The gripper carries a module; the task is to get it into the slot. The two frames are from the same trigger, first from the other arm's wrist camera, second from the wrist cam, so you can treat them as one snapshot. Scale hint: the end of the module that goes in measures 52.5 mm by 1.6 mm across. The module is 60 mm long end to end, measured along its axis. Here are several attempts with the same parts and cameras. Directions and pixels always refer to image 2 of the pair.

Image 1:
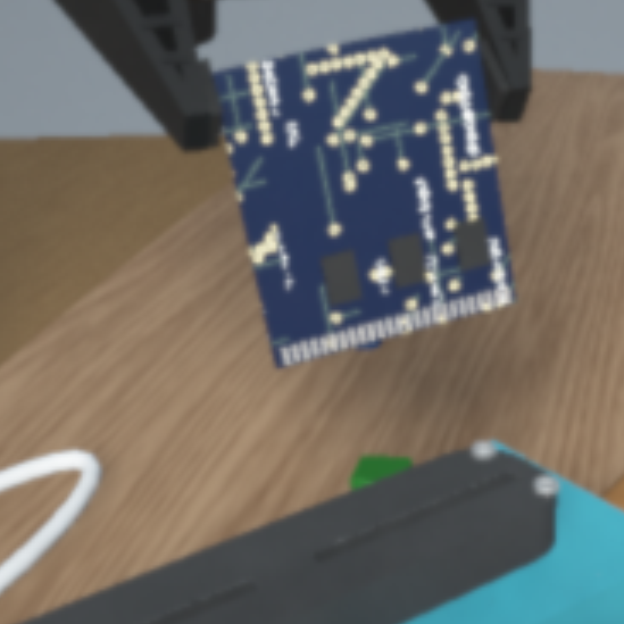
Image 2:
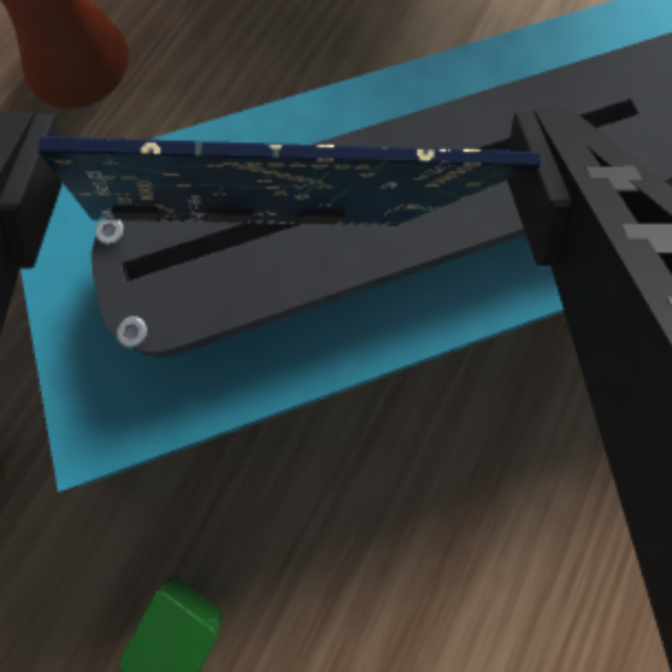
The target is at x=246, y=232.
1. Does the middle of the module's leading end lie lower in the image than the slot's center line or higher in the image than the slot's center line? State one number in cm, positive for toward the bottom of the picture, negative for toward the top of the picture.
+0.62
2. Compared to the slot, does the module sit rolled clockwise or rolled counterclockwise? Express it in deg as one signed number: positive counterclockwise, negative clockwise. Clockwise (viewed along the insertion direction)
-18
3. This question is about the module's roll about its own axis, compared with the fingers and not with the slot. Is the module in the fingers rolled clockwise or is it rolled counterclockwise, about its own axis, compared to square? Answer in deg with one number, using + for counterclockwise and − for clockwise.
-1
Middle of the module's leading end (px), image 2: x=247, y=218

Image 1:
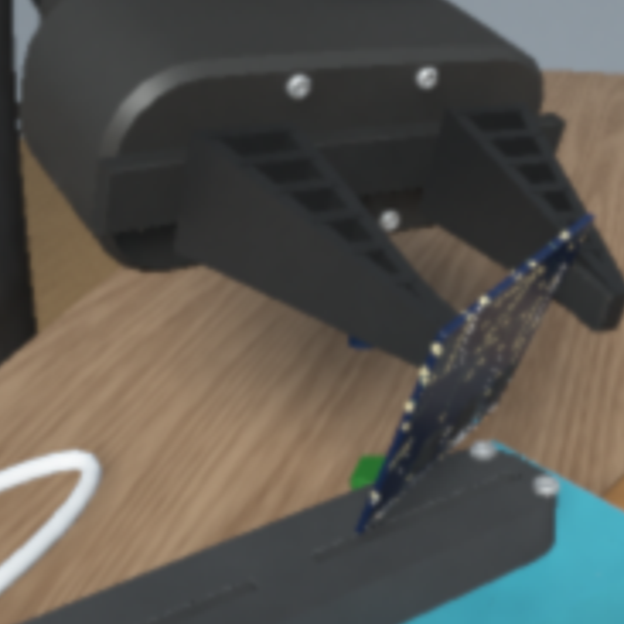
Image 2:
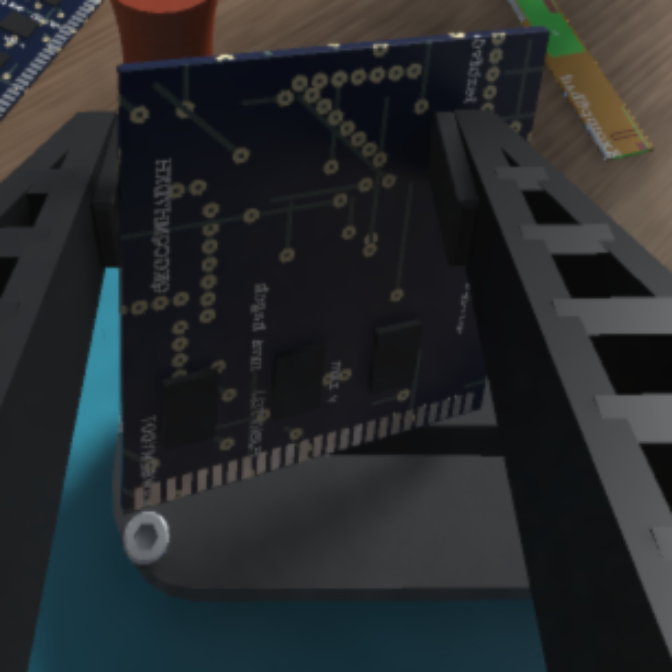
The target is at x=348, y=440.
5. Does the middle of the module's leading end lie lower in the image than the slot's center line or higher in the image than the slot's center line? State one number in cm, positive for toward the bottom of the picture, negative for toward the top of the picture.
+0.39
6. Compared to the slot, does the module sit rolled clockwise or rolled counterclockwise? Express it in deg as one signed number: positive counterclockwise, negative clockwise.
+19
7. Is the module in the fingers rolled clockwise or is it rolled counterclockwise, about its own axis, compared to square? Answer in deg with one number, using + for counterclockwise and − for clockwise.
+21
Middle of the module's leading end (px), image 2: x=315, y=453

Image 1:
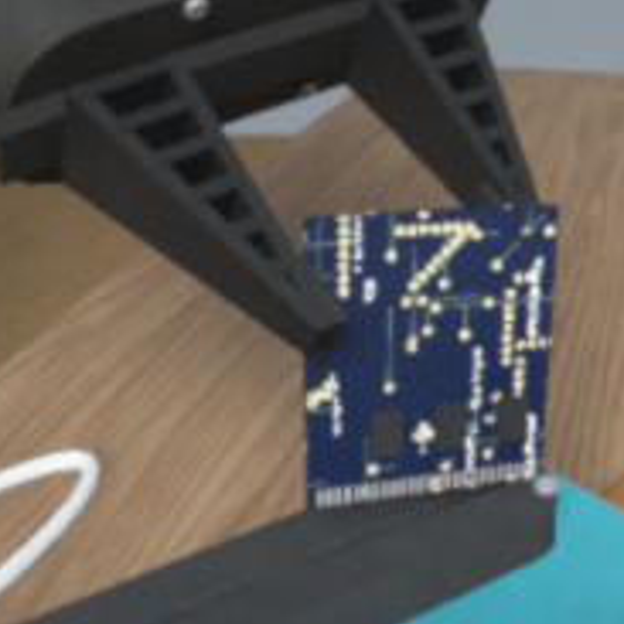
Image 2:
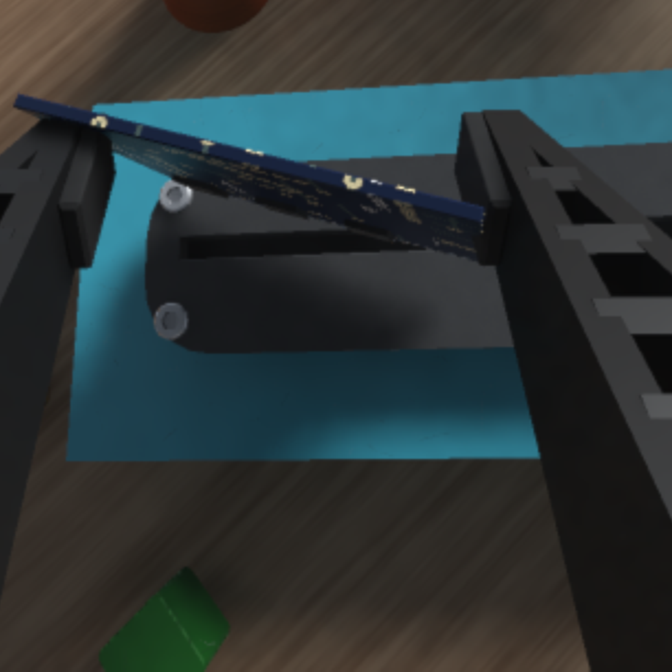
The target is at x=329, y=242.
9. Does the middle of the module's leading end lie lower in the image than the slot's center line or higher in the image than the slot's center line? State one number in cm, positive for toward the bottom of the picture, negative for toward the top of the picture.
-0.32
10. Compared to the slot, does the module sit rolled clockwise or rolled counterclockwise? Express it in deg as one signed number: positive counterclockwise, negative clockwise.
-17
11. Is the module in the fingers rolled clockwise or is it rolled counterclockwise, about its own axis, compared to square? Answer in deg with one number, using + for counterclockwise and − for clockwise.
-16
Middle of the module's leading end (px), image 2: x=327, y=217

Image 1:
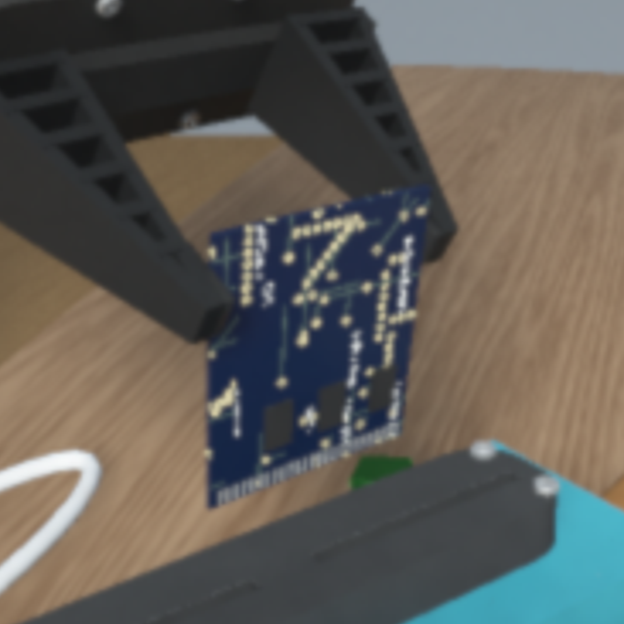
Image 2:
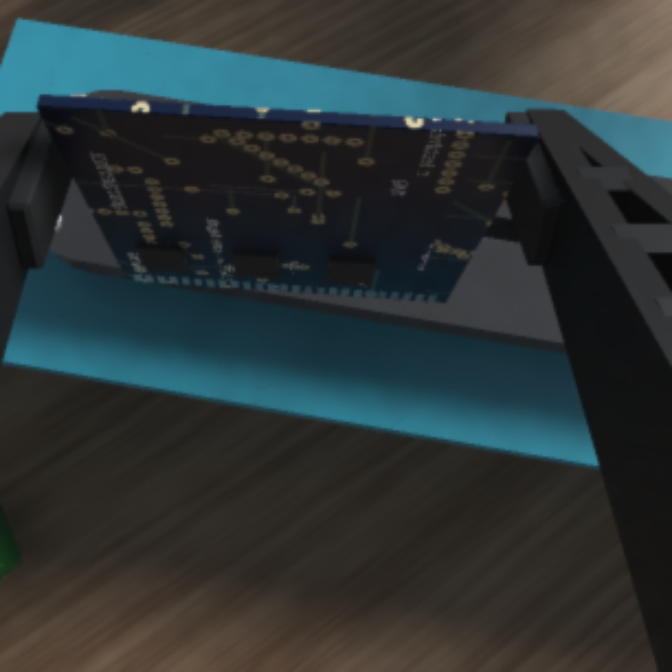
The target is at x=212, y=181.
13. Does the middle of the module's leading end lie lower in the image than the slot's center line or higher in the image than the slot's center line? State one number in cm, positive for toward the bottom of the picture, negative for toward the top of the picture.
+2.02
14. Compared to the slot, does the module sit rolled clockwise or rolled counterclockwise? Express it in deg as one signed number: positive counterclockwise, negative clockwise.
+5
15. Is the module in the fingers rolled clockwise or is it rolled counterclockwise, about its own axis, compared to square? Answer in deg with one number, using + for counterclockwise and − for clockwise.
-4
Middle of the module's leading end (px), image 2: x=285, y=287

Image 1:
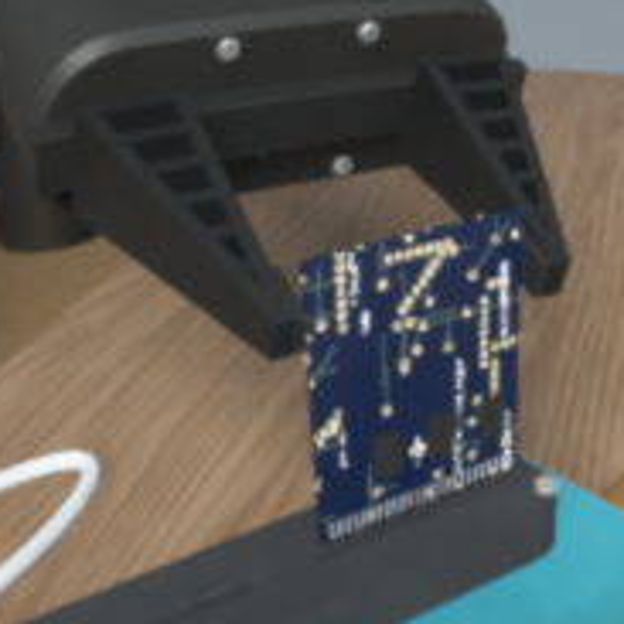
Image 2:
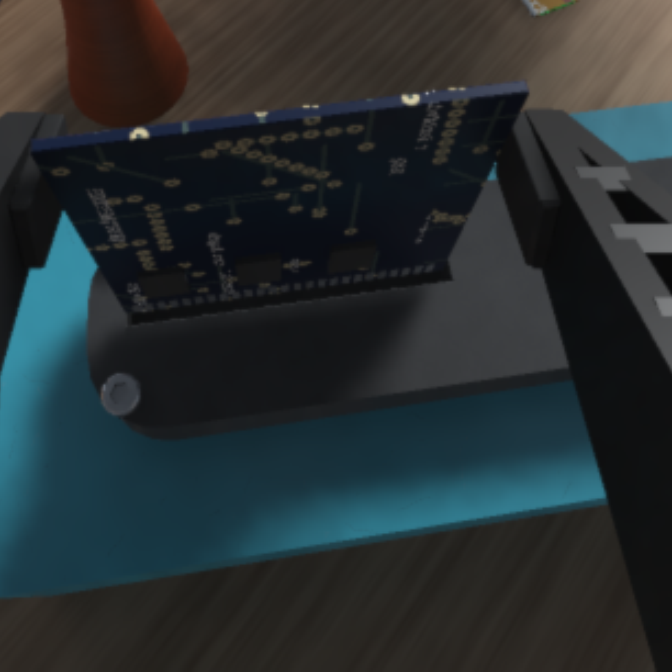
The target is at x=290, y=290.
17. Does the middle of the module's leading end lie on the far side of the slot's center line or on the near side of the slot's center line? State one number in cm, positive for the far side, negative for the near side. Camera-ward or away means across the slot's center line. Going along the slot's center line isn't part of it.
-0.02
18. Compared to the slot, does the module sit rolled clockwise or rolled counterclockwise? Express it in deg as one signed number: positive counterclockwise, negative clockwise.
0
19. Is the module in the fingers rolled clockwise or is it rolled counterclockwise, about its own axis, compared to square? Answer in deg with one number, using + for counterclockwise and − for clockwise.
+7
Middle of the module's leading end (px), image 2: x=286, y=287
